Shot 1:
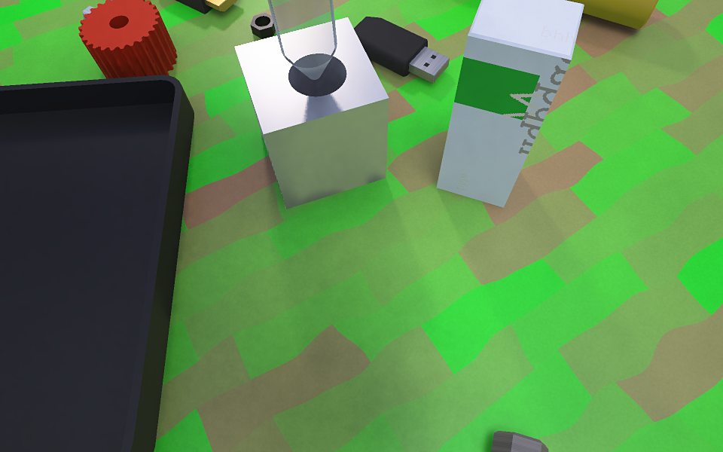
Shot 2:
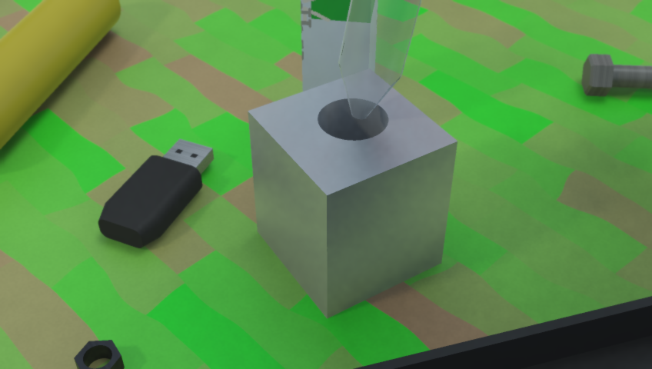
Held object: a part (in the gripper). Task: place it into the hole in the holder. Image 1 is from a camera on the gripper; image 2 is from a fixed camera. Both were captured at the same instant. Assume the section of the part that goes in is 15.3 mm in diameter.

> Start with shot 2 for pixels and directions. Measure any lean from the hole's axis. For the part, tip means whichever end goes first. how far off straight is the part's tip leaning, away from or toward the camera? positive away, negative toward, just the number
-3°

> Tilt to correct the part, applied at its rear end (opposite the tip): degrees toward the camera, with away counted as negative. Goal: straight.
3°

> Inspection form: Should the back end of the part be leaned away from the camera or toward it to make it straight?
The back end should be leaned 3° toward the camera.

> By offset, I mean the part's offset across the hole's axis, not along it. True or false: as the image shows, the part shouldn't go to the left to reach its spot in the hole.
False

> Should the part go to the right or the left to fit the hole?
It should go to the left.

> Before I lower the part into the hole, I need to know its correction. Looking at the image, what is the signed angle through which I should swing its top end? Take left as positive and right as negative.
10°
